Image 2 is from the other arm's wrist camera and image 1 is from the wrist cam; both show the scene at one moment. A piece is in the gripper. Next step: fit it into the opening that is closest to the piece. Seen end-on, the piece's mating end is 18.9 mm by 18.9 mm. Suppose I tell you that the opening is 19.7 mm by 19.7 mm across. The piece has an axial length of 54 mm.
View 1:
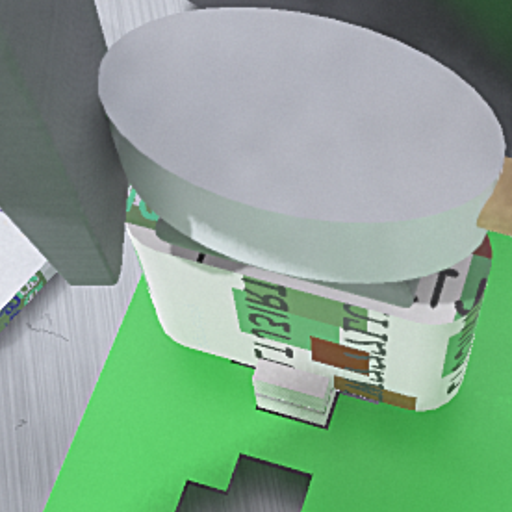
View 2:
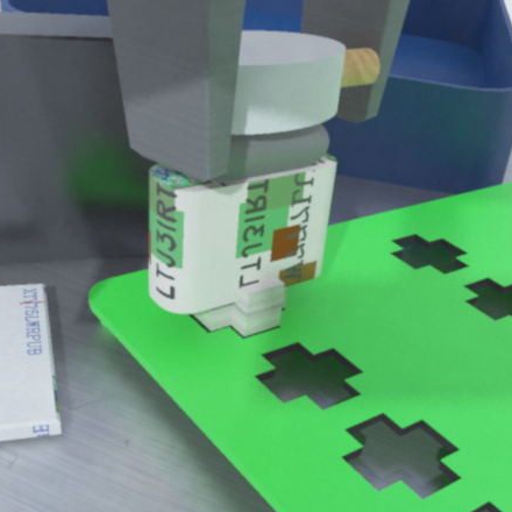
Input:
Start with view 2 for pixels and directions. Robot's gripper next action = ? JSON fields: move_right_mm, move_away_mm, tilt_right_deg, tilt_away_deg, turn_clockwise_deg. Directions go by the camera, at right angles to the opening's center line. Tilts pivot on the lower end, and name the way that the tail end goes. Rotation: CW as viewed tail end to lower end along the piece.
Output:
{"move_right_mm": -0.2, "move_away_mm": 0.3, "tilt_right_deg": 0, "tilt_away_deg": 0, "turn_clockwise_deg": 0}

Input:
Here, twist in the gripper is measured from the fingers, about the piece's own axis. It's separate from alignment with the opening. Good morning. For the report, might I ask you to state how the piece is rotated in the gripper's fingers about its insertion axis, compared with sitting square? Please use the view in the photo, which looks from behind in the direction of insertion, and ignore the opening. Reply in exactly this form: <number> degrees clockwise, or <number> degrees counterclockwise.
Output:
17 degrees clockwise

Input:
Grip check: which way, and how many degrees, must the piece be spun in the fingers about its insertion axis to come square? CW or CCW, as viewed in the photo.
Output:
CCW 17°
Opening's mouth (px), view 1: (315, 350)
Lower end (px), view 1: (314, 351)
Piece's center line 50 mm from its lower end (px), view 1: (299, 133)
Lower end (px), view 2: (236, 310)
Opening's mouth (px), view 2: (235, 310)
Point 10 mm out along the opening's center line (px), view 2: (239, 268)
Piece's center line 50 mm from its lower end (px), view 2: (255, 68)
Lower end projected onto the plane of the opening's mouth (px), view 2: (236, 310)
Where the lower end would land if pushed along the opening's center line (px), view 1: (314, 352)
